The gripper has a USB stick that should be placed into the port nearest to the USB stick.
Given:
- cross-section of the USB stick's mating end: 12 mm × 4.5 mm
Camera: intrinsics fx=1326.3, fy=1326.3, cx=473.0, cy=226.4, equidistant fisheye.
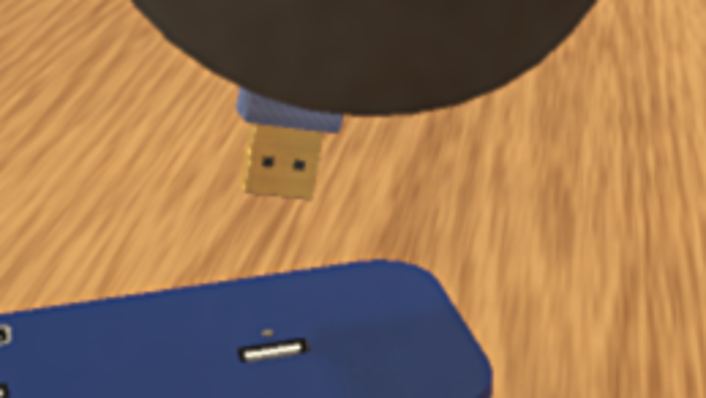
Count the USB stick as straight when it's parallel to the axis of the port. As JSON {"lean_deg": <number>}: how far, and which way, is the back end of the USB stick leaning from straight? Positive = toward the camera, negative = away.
{"lean_deg": -11}
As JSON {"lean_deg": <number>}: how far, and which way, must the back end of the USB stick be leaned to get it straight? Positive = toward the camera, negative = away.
{"lean_deg": 11}
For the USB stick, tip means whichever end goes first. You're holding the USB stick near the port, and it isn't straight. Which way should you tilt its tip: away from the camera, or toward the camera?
away
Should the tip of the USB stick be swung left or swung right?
It should be swung right.
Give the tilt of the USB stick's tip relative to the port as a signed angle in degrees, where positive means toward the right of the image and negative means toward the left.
-13°
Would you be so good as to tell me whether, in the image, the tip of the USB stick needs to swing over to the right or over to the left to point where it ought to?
It needs to swing 13° over to the right.
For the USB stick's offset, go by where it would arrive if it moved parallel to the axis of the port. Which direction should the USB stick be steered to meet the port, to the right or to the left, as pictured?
It should be steered to the left.
